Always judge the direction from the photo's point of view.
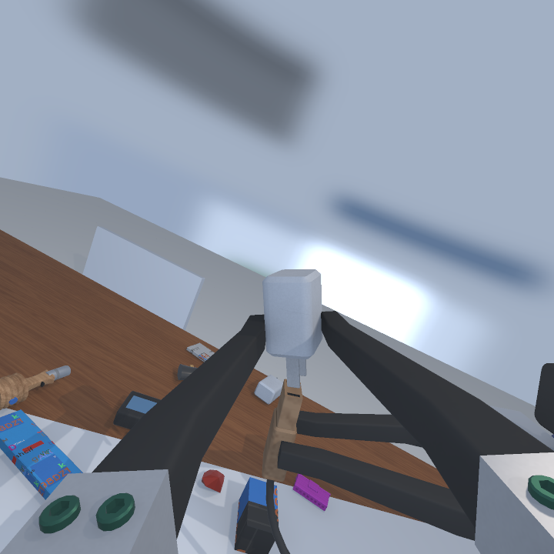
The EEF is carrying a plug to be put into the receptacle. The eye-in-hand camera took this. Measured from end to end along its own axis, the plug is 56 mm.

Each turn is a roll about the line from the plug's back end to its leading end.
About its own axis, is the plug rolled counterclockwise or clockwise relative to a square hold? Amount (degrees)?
Clockwise, 19°
